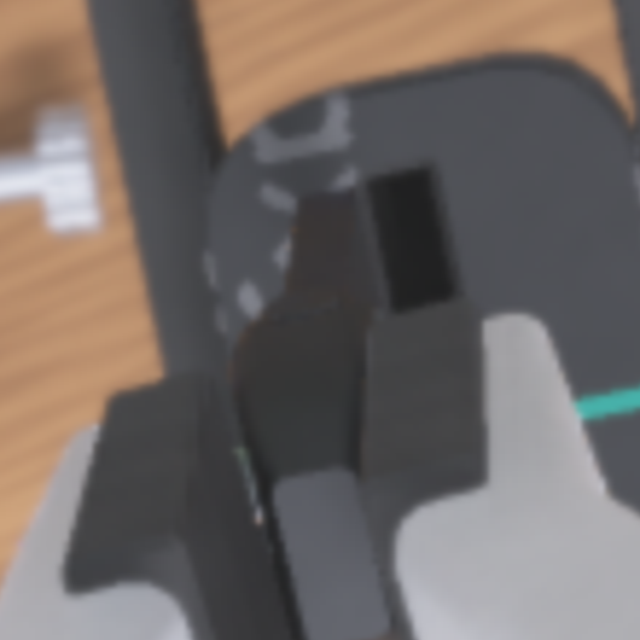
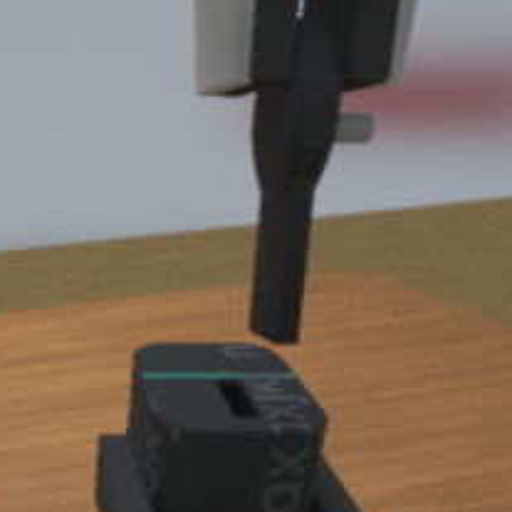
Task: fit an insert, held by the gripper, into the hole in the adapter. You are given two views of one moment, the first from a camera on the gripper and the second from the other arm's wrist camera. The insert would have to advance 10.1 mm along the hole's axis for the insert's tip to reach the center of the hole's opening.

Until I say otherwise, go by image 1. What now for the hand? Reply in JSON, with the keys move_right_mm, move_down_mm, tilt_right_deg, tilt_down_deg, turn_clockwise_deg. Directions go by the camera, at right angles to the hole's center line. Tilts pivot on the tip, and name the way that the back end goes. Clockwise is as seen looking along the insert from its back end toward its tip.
{"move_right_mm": 3.3, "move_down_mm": 0.1, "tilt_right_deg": -2, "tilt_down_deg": -11, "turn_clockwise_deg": 0}
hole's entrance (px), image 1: (419, 287)
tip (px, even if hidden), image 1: (351, 300)
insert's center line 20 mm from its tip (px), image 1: (342, 410)
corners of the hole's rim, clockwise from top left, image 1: (364, 178), (428, 166), (474, 394), (410, 407)
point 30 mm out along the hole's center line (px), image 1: (391, 339)
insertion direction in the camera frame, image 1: [0.04, -0.16, 0.99]
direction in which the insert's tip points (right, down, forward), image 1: [0.00, -0.34, 0.94]
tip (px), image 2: (272, 337)
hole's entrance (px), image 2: (239, 397)
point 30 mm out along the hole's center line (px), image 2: (269, 198)
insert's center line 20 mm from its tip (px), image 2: (285, 196)
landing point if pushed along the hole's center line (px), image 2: (261, 399)
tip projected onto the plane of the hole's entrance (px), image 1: (362, 285)
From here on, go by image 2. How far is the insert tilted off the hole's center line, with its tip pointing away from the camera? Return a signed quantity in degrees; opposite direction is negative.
-11
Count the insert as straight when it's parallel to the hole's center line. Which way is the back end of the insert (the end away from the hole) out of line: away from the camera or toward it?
Away from the camera
